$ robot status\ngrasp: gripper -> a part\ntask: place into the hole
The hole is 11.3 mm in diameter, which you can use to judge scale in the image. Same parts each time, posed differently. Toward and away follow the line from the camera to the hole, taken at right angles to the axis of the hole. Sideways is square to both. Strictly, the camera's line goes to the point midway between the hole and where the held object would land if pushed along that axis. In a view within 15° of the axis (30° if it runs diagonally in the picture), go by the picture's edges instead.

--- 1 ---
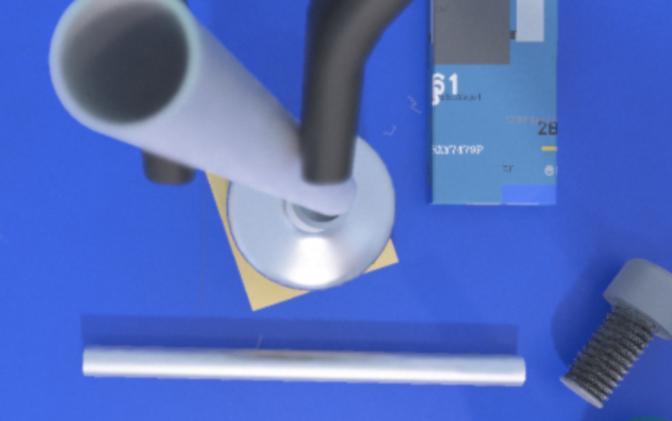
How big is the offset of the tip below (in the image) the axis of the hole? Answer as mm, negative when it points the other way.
0
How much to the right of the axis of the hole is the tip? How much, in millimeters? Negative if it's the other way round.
0
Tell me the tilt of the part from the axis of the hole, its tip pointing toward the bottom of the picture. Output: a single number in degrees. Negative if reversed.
0

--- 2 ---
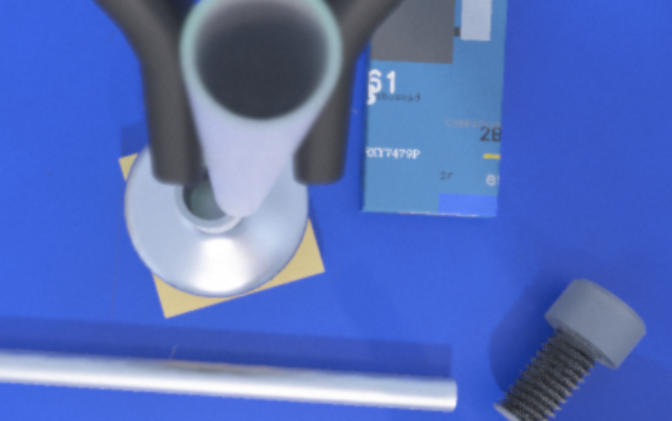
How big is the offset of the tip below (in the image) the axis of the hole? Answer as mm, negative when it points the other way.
0
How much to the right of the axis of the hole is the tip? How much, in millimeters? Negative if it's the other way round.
6
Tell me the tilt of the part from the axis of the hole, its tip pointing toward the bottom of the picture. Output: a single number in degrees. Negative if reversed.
0

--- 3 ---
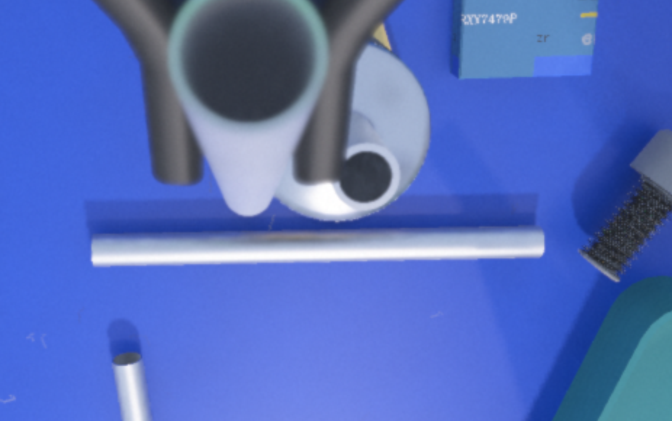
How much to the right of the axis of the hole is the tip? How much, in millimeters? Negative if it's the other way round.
-23
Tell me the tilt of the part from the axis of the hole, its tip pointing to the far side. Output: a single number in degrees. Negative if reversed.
20

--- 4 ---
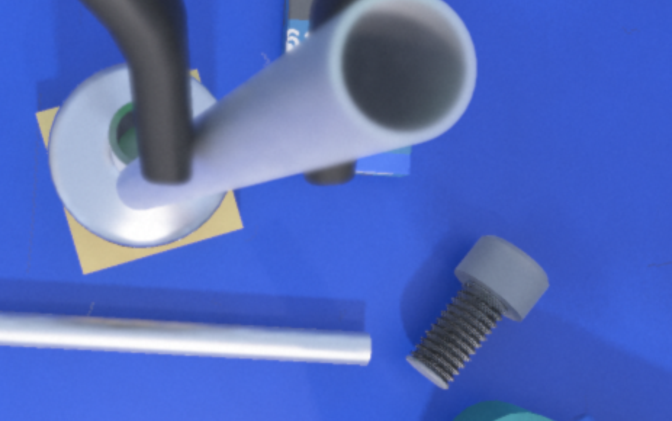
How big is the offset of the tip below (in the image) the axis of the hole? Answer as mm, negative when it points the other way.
11
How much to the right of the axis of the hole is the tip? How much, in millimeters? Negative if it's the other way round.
-1
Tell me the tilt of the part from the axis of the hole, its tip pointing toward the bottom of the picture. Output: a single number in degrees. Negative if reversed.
0

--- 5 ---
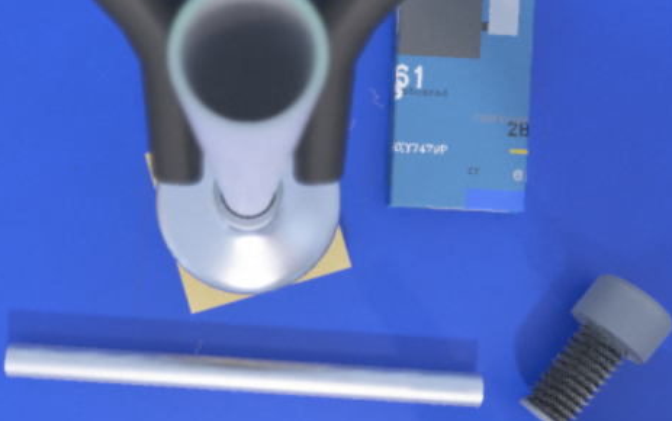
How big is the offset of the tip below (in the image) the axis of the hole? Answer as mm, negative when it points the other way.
0
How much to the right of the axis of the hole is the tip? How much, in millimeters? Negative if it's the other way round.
0
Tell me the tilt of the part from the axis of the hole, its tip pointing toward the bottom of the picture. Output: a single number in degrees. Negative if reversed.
0

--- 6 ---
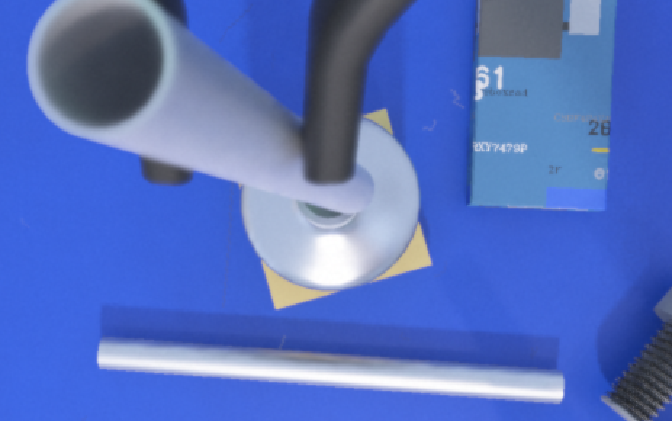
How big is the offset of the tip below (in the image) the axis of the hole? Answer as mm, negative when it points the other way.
0
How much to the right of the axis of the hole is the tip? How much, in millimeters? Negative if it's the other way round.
4
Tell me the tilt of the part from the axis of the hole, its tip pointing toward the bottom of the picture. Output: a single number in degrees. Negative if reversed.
0

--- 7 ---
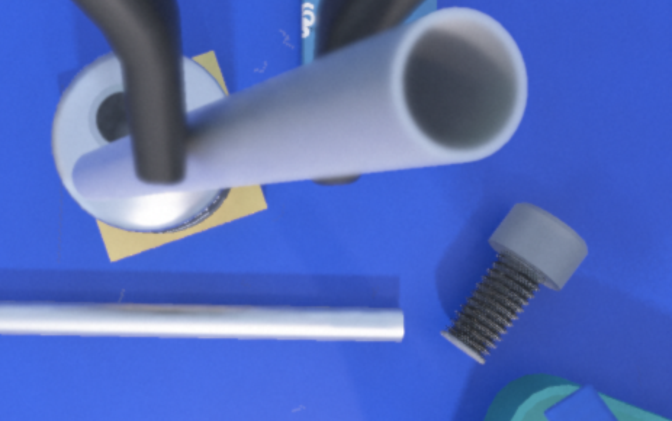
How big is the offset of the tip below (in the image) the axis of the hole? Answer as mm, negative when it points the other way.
12
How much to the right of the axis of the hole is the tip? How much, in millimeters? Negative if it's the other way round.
-4
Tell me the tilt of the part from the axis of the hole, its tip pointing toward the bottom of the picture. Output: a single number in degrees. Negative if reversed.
-1

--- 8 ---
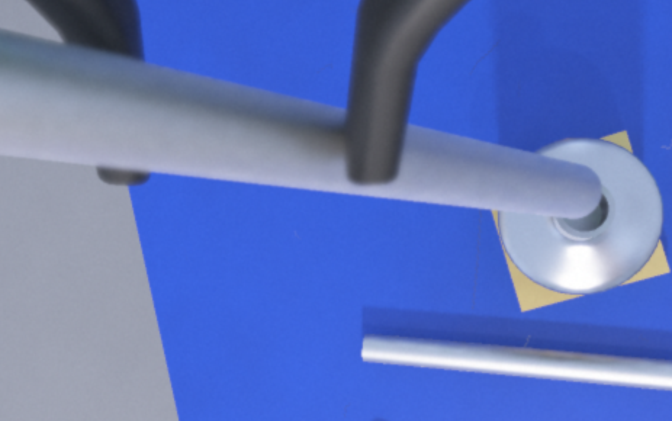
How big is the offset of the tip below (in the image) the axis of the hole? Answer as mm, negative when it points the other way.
0
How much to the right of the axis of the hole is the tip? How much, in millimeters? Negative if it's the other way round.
-5
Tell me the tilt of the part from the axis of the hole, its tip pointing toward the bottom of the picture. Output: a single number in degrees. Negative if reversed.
0
